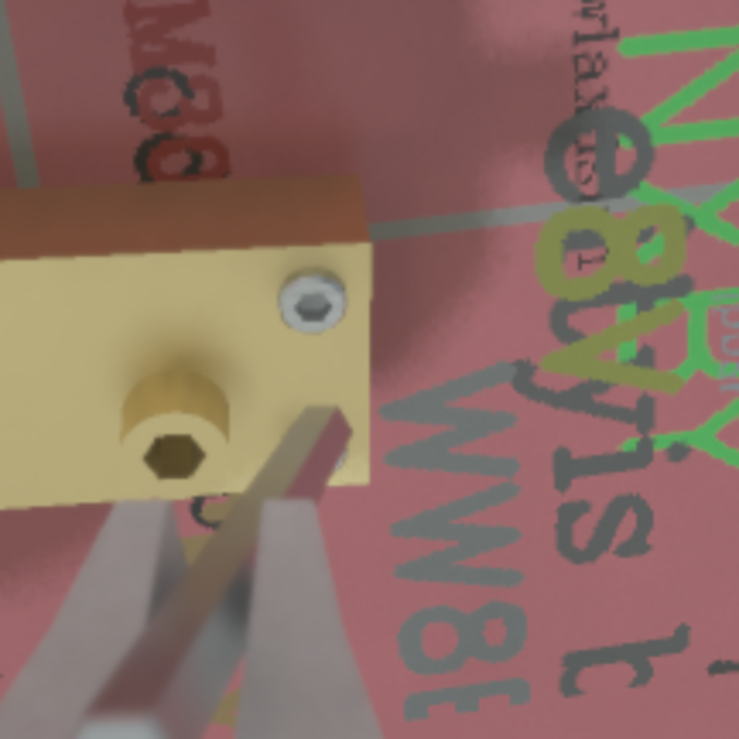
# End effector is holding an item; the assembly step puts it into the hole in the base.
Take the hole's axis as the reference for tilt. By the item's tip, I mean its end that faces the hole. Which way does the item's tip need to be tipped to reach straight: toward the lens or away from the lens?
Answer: Toward the lens, by 29°.
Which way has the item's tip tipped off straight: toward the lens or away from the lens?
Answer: Away from the lens, by 29°.
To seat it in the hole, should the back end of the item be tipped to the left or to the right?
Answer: right
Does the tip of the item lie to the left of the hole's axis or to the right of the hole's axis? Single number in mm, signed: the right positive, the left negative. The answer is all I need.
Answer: 13
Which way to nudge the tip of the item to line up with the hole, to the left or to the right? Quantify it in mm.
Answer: 13 mm left
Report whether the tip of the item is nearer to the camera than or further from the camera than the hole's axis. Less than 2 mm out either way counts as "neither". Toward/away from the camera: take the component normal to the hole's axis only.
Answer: Nearer
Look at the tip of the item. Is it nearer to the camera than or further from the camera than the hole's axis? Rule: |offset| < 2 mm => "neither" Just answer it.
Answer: Nearer
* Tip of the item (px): (322, 431)
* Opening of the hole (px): (174, 457)
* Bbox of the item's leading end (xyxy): [293, 404, 352, 458]
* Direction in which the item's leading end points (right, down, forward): [0.00, 0.03, 1.00]
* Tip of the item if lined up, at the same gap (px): (172, 528)
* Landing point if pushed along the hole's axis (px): (316, 364)
